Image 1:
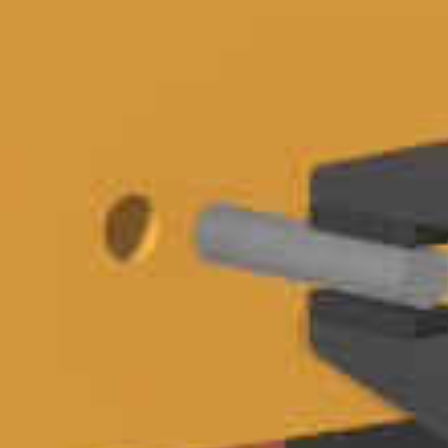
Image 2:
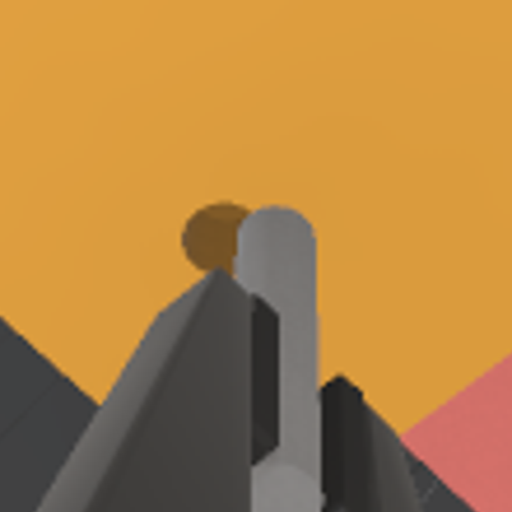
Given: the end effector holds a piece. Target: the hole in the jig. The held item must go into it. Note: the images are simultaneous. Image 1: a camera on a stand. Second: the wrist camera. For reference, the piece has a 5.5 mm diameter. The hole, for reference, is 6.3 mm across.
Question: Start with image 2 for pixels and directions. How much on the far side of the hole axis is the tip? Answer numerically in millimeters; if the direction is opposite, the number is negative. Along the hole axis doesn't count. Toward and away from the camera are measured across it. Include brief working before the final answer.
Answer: Image 2: tip at (276, 240), hole at (224, 240)
Image 1: tip at (215, 232), hole at (131, 228)
Let g be the gap along the axis, d the offset away from image 2's camera, and s the offset to the right in image 2
s ≈ 3.7 mm
In image 2 it looks -0.2 mm out along the axis: 0.5 g + 0.86 d - 0.02 s = -0.2
In image 1 it looks 7.4 mm out along the axis: 0.62 g - 0.38 d + 0.69 s = 7.4
Solving: g = 5.7 mm, d = -3.5 mm
Final answer: -3.5
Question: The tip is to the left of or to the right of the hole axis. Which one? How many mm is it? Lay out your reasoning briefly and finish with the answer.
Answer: Tip at (276, 240), hole at (224, 240)
Gap along the axis ≈ 5.8 mm
Pushed straight in, it lands at (276, 200)
Its miss has a component of 50.8 px to the right
Scale that way ≈ 13.71 px/mm
Offset = 50.8 / 13.71 = 3.7 mm
Final answer: right, 3.7 mm
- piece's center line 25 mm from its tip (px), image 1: (392, 270)
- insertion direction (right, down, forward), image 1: [-0.62, -0.23, 0.75]
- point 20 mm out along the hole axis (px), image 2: (215, 398)
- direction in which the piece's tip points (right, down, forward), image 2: [0.02, -0.39, 0.92]
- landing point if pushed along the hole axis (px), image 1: (176, 224)
